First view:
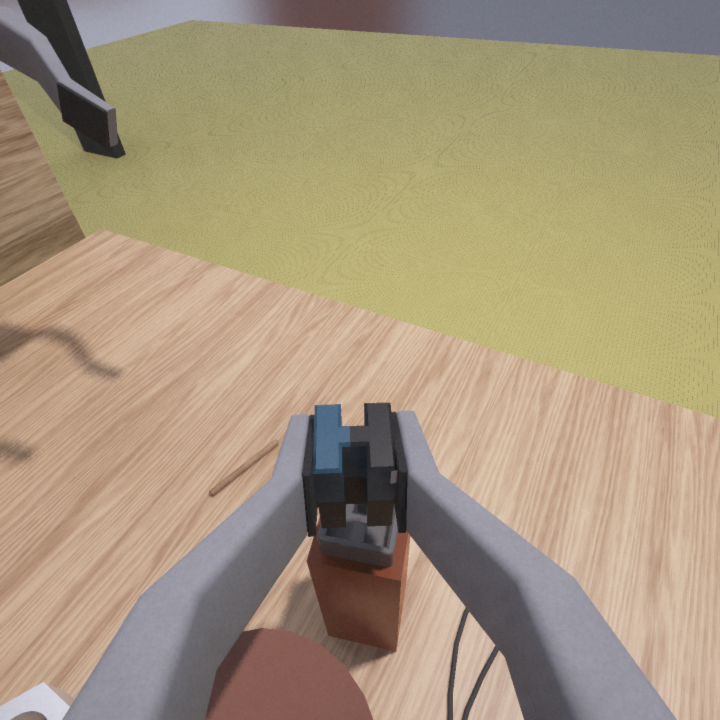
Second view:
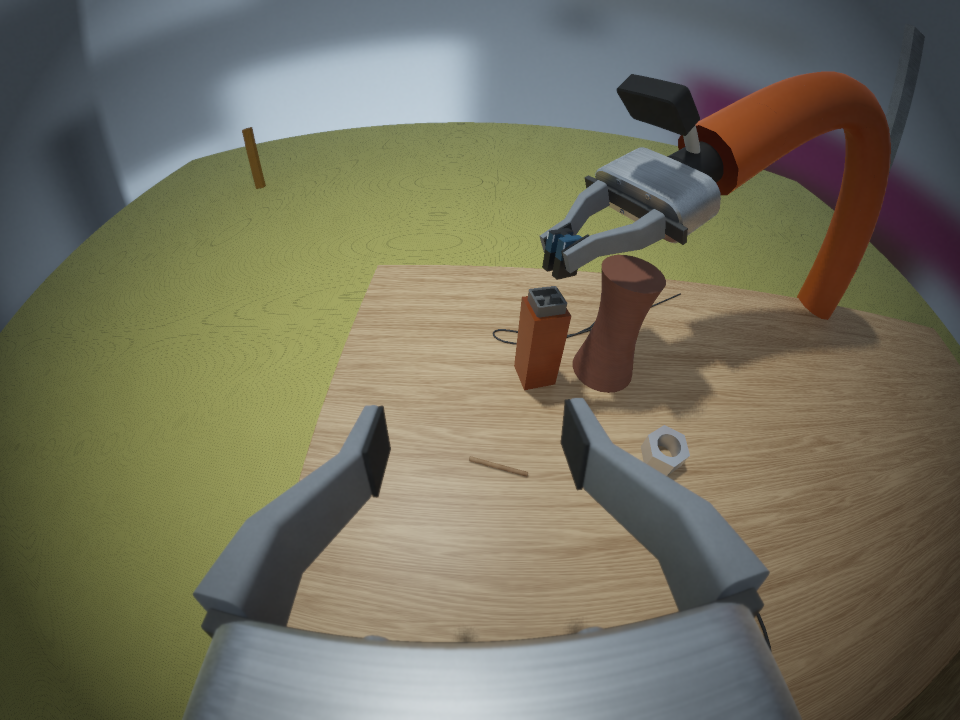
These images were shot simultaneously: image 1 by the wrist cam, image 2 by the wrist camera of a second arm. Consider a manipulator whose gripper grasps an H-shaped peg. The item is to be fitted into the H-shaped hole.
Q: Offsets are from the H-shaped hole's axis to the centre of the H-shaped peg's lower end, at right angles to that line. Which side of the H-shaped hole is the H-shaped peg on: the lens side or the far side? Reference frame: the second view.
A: the far side
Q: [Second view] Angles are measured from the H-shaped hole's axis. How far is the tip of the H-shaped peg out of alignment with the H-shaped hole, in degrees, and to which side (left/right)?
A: 2 degrees, left
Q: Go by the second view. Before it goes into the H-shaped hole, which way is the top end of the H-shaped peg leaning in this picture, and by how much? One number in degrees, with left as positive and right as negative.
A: -2°
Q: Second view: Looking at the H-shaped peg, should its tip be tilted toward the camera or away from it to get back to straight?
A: away
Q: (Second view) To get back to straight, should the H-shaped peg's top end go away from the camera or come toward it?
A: Toward
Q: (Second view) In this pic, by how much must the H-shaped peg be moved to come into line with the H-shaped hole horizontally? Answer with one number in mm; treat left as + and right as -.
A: +6.0 mm
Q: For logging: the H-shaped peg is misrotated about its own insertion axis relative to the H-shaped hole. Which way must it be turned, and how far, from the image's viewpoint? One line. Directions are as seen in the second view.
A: clockwise 14 degrees
